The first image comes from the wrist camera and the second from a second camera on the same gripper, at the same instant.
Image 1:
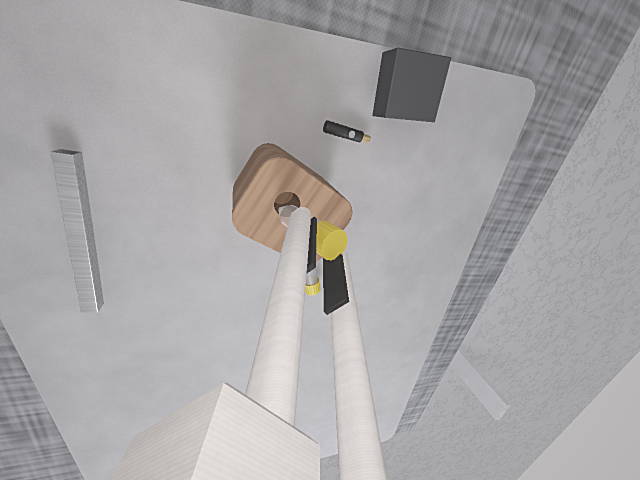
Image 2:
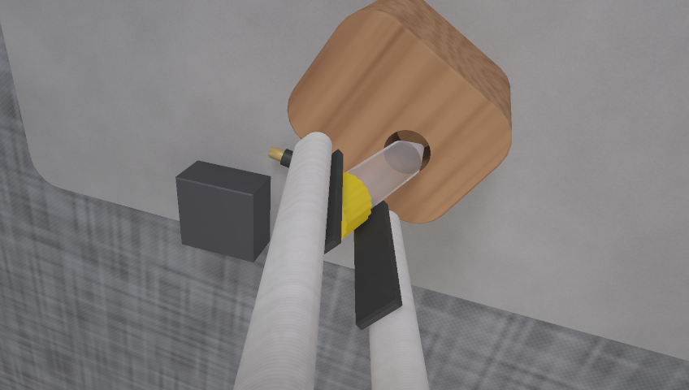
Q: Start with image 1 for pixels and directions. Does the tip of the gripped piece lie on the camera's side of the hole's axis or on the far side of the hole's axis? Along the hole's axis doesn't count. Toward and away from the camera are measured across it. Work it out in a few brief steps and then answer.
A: Image 1: tip at (280, 209), hole at (287, 204)
Image 2: tip at (419, 148), hole at (406, 152)
Let g be the gap along the axis, d the offset away from image 1's camera, and s the offset to the right in image 1
s ≈ -4.4 mm
In image 1 it looks 0.7 mm out along the axis: 0.37 g + 0.93 d + 0.04 s = 0.7
In image 2 it looks -2.7 mm out along the axis: 0.41 g - 0.72 d + 0.56 s = -2.7
Solving: g = 0.6 mm, d = 0.7 mm
So: far side
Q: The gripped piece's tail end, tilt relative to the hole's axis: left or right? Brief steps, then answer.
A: Tip at (280, 209)
30 mm back along its center line: (310, 229)
If it were straight, that would be at (290, 233)
The difference has a component of 20.4 px right
At about 2.22 px/mm, that's 20.4 / 2.22 = 9.2 mm
Its tail end leans asin(9.2 / 30) = 18° that way, so its tip points left
So: right
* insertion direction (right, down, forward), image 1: [-0.27, -0.45, 0.85]
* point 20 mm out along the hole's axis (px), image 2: (394, 180)
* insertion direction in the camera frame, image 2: [0.27, -0.45, 0.85]
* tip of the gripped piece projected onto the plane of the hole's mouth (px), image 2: (420, 147)
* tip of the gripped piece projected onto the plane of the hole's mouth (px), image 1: (280, 209)
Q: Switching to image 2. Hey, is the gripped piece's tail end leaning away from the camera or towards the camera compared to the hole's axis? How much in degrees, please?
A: 6 deg away
